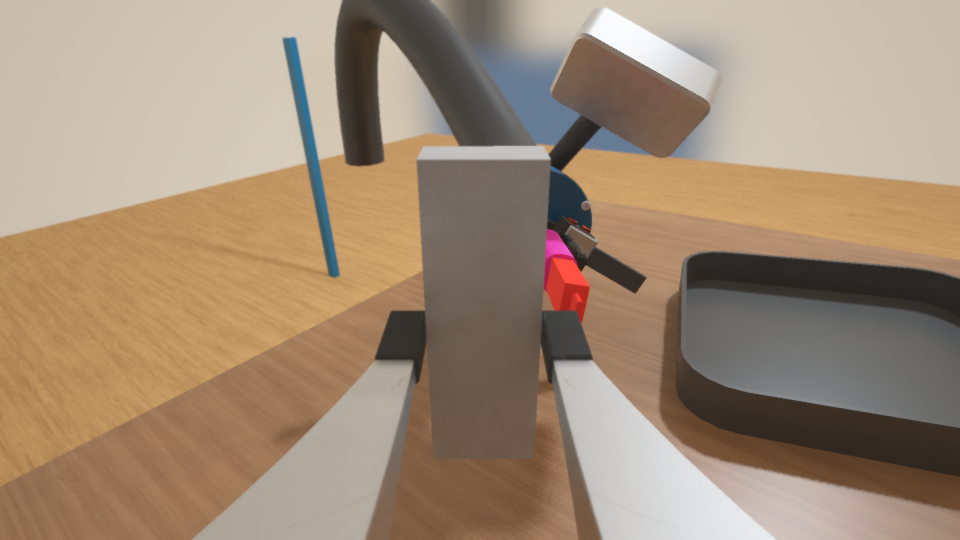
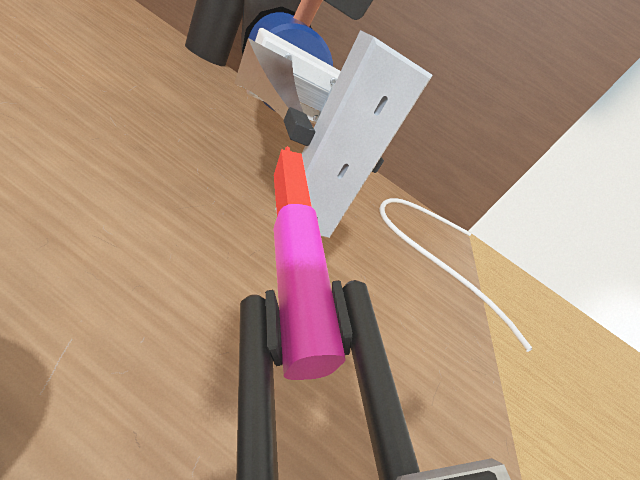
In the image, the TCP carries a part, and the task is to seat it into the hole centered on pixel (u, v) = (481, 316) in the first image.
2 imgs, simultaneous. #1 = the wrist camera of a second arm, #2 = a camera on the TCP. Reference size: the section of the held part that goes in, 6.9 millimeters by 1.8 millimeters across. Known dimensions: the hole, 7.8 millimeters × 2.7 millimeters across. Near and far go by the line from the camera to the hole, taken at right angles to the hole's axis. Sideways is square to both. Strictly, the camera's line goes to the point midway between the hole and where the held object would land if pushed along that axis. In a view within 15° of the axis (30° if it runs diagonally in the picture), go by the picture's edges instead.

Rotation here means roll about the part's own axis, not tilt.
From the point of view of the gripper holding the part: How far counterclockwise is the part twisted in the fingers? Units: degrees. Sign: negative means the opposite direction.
-21.5

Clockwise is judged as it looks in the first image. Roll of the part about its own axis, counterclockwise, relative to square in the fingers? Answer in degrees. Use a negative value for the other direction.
+21.5
